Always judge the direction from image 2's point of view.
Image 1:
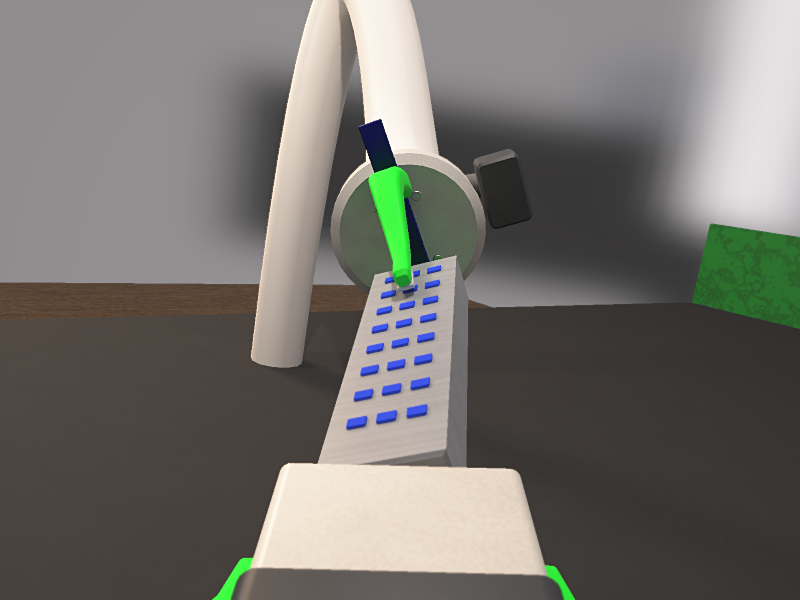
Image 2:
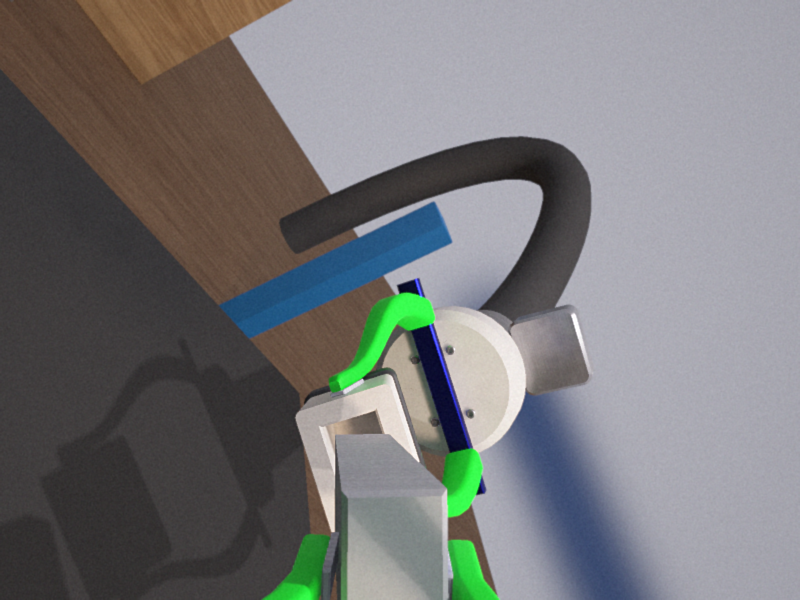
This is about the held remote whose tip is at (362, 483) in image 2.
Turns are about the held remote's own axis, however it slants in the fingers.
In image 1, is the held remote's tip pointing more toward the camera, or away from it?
toward
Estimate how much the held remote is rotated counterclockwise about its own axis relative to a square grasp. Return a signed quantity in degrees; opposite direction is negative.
3
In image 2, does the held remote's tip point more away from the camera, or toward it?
away
